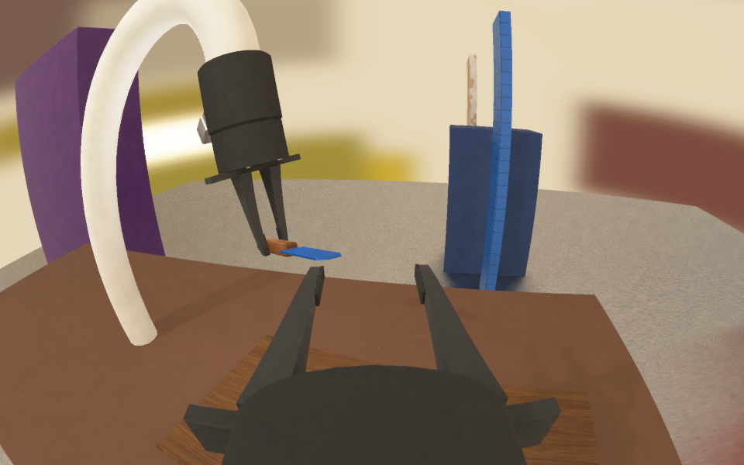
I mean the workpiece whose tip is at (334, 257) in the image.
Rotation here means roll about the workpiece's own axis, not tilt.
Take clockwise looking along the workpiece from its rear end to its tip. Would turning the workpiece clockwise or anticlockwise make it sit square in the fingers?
clockwise

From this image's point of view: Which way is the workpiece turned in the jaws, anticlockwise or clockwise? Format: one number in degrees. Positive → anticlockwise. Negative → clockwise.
-11
